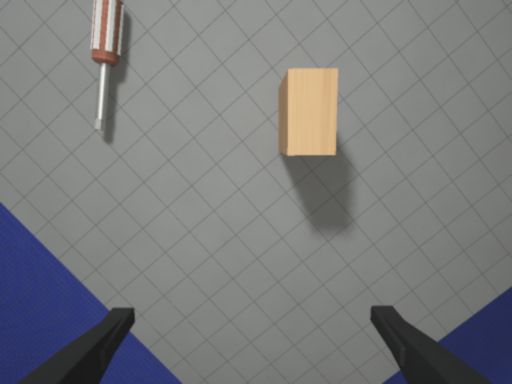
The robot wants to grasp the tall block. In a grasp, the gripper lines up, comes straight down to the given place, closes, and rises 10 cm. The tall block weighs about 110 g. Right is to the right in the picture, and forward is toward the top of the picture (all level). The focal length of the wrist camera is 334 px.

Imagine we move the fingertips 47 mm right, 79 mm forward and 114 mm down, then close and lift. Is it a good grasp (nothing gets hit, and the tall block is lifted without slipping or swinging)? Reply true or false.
true

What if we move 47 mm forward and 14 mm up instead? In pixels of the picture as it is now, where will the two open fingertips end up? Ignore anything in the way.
(115, 213) and (389, 212)

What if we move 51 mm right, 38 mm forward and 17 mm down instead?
(253, 218) and (471, 217)

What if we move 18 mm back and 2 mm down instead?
(139, 348) and (366, 347)

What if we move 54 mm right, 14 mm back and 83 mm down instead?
(257, 270) and (405, 269)
